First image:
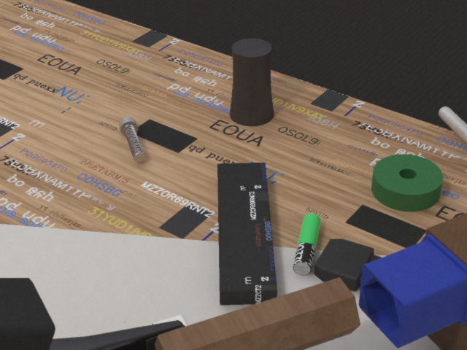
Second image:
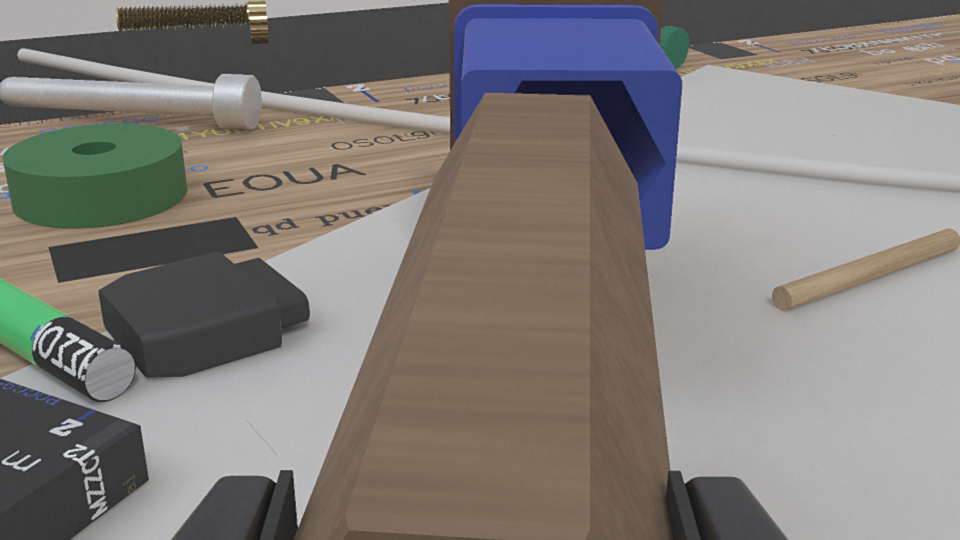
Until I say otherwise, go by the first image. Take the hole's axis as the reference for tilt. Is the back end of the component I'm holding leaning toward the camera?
No.

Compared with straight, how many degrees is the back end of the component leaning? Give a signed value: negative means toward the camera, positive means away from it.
+3.6°

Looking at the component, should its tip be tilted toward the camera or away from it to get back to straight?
away

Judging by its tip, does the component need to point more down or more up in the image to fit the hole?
up

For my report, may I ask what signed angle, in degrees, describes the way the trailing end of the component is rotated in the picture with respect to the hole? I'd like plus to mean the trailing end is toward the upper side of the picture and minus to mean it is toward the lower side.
+3.9°

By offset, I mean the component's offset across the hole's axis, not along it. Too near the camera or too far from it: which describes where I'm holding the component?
Too far from it.

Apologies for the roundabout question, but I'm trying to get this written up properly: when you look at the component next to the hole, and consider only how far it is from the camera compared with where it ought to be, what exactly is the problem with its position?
It's too far from the camera

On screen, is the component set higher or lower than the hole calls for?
higher

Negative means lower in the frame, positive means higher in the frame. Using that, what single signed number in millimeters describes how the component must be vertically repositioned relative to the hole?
-6.6 mm
